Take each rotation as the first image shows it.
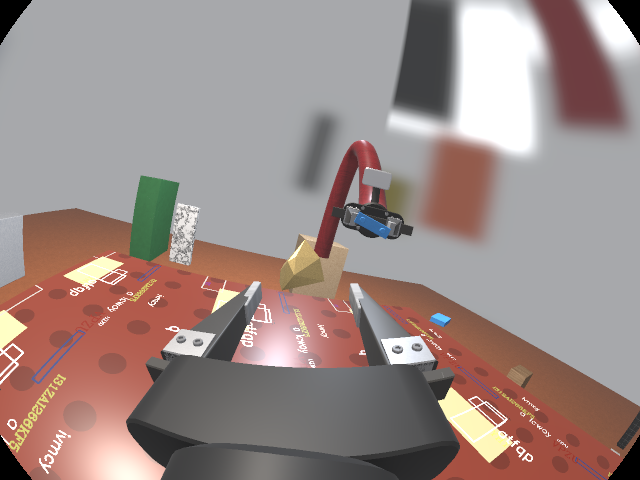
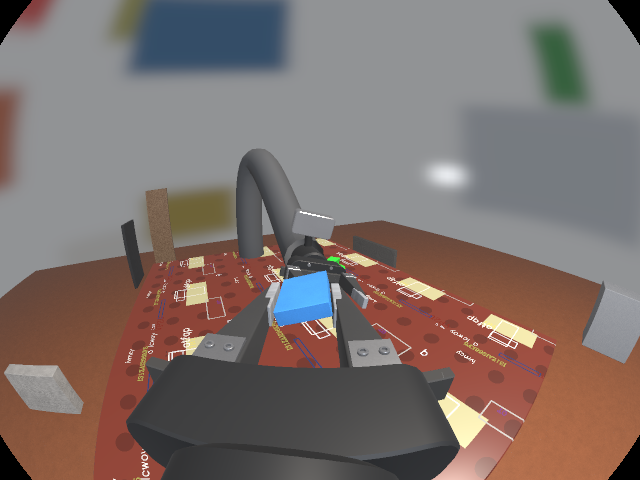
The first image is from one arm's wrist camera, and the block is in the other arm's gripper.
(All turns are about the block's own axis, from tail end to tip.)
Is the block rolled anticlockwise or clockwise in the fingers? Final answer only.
Clockwise

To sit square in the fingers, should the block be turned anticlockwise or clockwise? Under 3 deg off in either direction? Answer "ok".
Anticlockwise
